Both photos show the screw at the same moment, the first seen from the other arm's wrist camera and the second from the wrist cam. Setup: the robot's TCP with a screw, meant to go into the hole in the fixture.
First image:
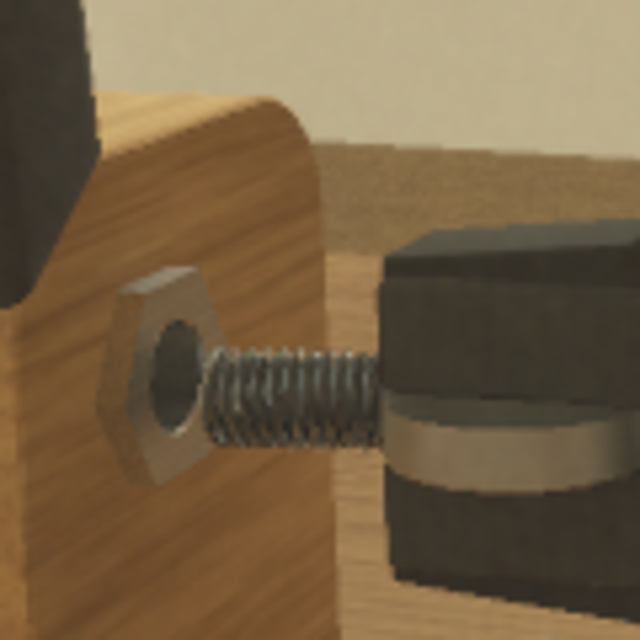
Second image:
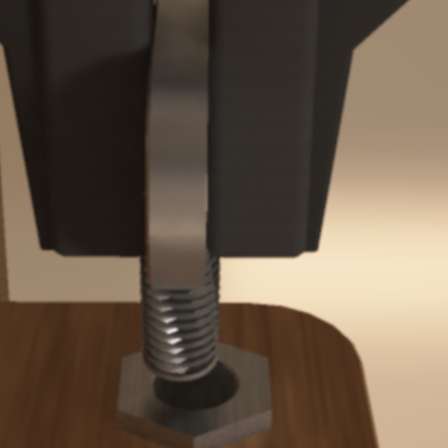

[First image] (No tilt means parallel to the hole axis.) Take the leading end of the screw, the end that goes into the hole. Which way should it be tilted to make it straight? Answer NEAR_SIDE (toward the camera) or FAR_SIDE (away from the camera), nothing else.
FAR_SIDE

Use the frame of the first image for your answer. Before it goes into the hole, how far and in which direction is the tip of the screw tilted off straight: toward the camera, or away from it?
6° toward the camera

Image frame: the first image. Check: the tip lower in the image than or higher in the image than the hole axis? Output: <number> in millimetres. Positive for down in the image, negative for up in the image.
1.5

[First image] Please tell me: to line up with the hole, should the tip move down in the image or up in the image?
up

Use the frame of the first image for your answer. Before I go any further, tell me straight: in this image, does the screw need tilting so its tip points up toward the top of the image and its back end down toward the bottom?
Yes
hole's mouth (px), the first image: (178,376)
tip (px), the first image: (214,397)
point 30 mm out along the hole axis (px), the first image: (540,397)
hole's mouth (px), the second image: (194,382)
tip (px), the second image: (180,357)
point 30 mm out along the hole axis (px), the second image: (195,116)
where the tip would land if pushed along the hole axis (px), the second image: (180,381)
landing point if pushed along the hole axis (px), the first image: (178,395)

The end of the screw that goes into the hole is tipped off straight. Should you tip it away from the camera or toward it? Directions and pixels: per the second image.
toward

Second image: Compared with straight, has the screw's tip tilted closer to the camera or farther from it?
Farther from the camera.
